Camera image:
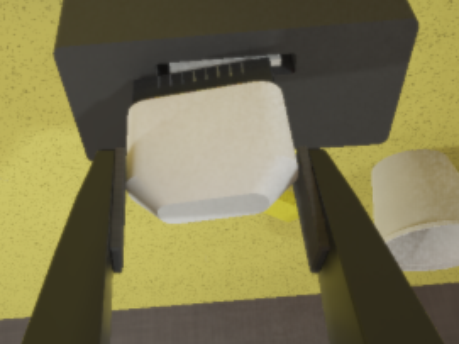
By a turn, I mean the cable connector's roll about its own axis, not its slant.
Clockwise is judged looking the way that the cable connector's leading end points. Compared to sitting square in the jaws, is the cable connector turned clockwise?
No
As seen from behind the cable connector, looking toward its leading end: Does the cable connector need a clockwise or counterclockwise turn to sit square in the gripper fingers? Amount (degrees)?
14 degrees clockwise
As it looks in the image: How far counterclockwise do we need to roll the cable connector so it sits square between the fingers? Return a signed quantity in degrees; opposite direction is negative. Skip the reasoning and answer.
-14
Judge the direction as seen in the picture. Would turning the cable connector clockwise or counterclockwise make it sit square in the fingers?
Clockwise
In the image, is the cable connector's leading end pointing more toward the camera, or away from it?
Away
